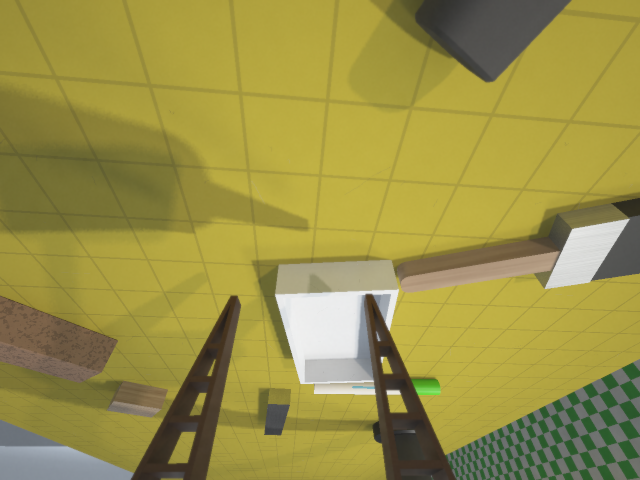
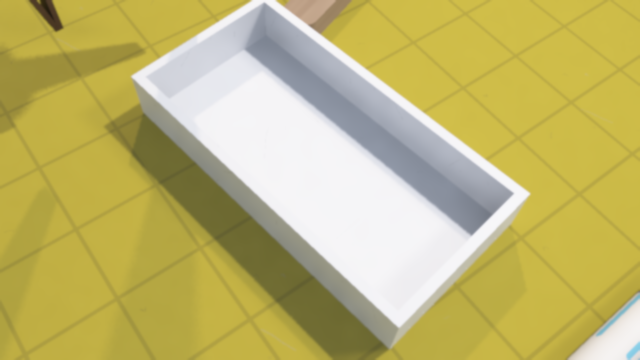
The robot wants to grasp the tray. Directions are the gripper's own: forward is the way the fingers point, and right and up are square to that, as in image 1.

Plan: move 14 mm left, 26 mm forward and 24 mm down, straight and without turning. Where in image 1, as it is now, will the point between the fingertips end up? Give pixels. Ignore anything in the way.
(282, 286)

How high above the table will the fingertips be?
17 mm

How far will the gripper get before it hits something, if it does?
About 29 mm

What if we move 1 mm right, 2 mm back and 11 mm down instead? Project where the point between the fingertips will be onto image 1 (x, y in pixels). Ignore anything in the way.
(305, 316)

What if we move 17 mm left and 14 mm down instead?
(271, 315)
